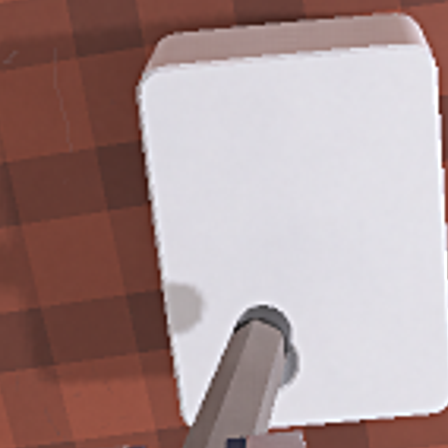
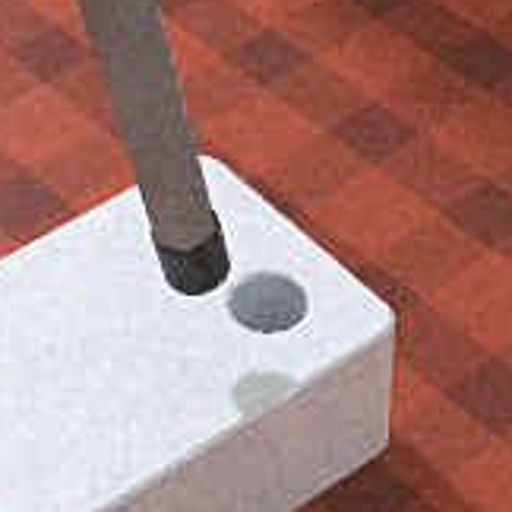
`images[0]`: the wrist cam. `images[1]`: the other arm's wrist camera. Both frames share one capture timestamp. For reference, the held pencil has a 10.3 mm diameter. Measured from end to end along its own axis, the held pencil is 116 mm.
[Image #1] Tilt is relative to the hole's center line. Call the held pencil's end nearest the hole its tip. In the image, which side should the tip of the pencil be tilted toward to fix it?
Left
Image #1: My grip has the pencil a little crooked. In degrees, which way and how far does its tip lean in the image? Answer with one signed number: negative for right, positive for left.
-4.1°
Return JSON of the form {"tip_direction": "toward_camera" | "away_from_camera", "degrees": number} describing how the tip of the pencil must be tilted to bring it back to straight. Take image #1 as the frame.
{"tip_direction": "toward_camera", "degrees": 9.9}
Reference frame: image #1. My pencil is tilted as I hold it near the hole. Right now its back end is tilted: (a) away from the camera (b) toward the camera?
b
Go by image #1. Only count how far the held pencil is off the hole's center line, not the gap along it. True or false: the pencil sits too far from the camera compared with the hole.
False
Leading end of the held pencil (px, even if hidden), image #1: (263, 332)
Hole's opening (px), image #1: (263, 362)
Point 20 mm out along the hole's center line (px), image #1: (261, 411)
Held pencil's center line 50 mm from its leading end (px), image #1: (234, 416)
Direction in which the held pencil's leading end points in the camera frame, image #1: [0.00, -0.23, 0.97]
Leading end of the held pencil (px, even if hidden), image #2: (198, 271)
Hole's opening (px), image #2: (268, 301)
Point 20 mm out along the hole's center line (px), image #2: (265, 206)
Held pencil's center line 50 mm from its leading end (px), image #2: (125, 26)
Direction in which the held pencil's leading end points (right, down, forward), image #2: [0.13, 0.43, 0.89]
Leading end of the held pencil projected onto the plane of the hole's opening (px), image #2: (203, 330)
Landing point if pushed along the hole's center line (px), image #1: (265, 303)
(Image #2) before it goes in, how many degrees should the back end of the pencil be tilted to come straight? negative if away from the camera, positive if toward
-8.2°
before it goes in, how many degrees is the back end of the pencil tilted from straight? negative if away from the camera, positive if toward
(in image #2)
+8.2°
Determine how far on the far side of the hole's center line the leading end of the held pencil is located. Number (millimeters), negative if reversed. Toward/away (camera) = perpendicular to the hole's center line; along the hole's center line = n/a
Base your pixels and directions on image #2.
-5.6
